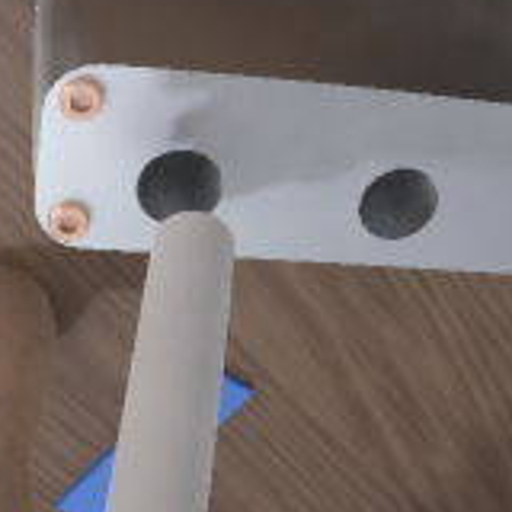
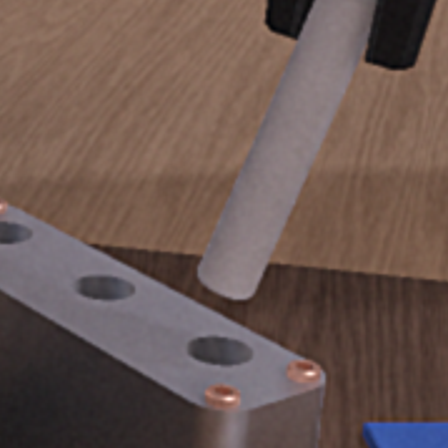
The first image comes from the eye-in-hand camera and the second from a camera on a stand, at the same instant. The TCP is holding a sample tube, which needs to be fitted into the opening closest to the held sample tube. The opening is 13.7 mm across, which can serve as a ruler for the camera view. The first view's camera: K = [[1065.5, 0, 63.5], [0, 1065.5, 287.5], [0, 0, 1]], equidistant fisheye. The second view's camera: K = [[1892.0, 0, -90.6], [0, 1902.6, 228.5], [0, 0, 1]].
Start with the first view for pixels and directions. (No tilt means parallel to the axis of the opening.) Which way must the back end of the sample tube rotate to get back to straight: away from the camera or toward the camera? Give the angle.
Toward the camera, 9.4°
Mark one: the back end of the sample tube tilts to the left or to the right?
left
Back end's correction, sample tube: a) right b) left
a
